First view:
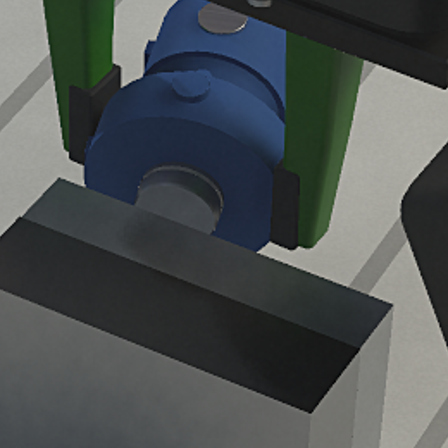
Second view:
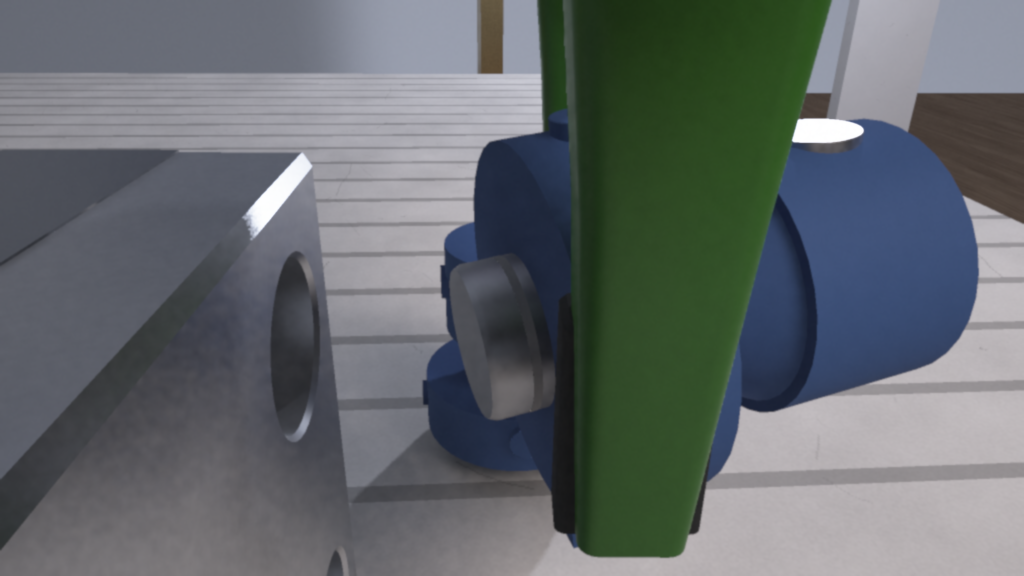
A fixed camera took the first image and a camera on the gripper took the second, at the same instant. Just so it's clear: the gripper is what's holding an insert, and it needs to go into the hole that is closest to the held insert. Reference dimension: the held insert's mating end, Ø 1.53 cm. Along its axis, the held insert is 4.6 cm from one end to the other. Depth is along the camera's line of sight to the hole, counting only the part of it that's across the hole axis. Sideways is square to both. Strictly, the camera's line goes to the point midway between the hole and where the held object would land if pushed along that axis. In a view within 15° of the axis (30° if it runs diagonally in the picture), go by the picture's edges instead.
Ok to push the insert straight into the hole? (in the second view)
No. Tilt the insert's tail end 13° down in the image and 10° toward the camera, pivoting on its leading end. Then guide it straight in.
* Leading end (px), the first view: (174, 215)
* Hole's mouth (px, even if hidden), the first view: (131, 266)
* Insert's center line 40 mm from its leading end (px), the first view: (226, 65)
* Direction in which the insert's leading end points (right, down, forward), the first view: [-0.25, 0.73, -0.64]
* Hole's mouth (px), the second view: (298, 345)
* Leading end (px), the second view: (469, 344)
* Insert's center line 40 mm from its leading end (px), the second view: (823, 257)
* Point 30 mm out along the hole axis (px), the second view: (614, 342)
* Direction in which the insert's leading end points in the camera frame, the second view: [-0.95, 0.22, -0.23]
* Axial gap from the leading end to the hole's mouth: 16 mm
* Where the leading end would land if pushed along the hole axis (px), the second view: (299, 345)
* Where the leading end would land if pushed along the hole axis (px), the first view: (129, 266)
